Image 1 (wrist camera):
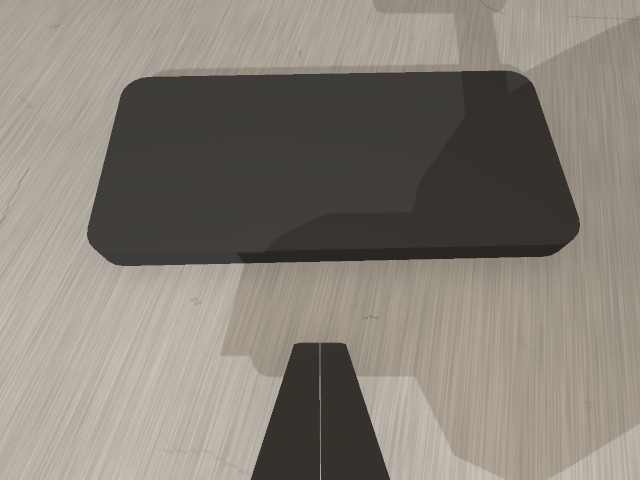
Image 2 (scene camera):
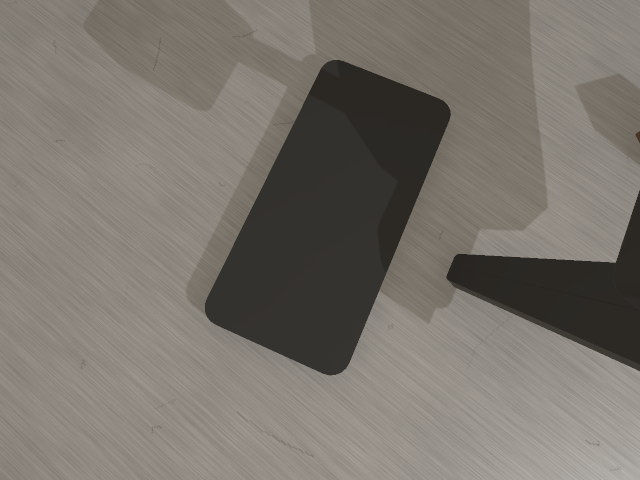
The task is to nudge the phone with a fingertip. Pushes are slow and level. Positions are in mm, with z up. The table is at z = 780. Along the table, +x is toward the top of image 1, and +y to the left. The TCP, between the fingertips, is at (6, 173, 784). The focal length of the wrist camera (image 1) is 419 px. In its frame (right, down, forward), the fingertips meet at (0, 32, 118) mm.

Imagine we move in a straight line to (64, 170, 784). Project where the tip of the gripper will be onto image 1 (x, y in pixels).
(327, 178)

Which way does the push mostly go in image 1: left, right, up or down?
up

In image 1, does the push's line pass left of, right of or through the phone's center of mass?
Through it

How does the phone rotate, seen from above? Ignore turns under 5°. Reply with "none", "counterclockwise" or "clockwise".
none
